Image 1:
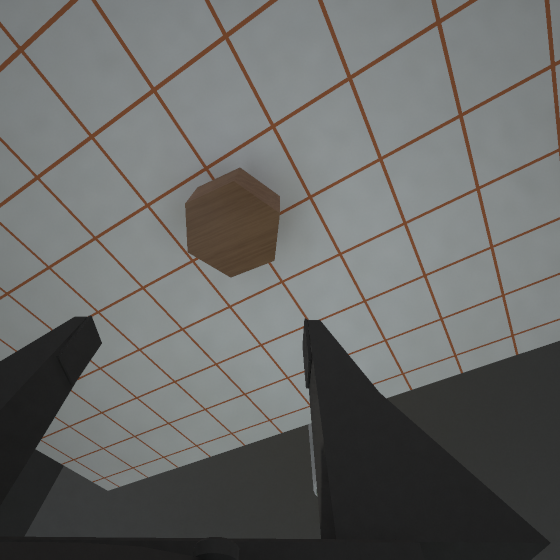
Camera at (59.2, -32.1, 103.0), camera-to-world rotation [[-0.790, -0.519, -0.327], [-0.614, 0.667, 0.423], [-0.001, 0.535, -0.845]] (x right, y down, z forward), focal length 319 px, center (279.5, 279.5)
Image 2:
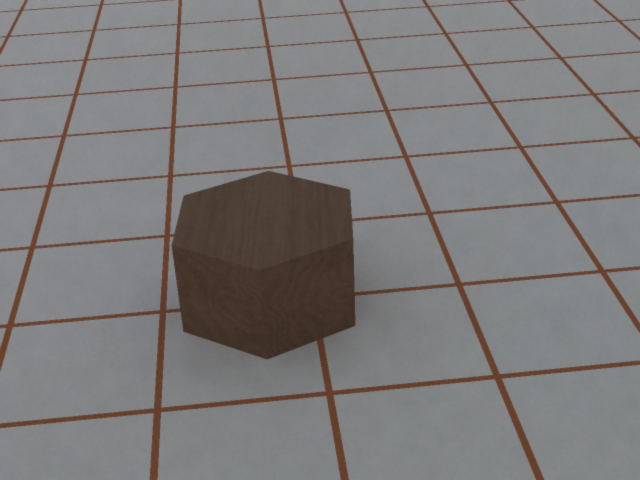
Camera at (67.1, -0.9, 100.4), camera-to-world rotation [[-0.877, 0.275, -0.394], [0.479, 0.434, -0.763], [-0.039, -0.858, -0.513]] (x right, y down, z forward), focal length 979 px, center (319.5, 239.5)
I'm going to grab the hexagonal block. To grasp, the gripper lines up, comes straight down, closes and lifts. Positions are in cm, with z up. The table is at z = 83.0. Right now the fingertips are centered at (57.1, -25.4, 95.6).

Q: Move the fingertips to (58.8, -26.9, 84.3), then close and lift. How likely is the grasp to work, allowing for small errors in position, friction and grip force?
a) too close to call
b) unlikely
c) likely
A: b

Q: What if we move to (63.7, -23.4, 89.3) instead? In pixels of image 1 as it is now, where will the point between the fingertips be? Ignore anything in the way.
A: (75, 189)

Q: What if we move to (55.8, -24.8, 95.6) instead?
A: (225, 360)

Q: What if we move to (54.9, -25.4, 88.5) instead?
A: (266, 259)

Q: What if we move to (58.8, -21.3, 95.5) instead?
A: (99, 377)

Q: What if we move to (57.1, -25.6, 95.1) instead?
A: (207, 316)

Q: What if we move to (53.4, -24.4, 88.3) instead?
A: (278, 284)

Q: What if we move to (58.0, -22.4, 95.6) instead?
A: (134, 372)
